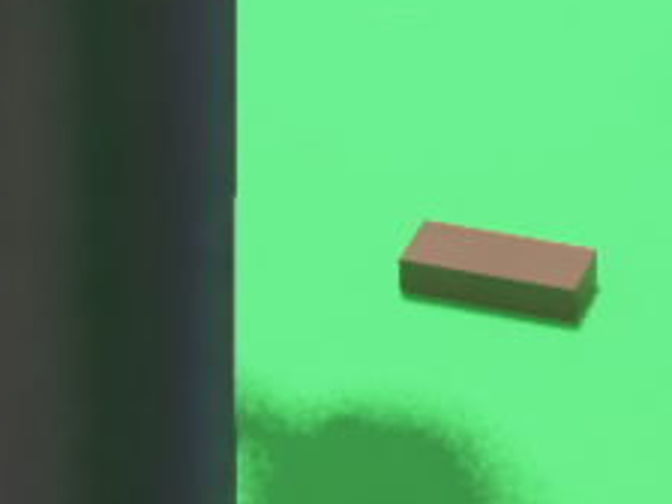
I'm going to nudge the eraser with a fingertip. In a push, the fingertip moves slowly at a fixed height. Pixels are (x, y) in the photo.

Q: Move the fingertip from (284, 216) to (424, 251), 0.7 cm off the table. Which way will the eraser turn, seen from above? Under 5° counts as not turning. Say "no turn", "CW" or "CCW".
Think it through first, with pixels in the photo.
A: In the photo, it goes mostly right.
The center of mass is at (498, 270). Projected to the push's height, it's at (497, 266).
The push's line passes through the center of mass.
Pushing right, through the center of mass, slides it with almost no turn.
Answer: no turn
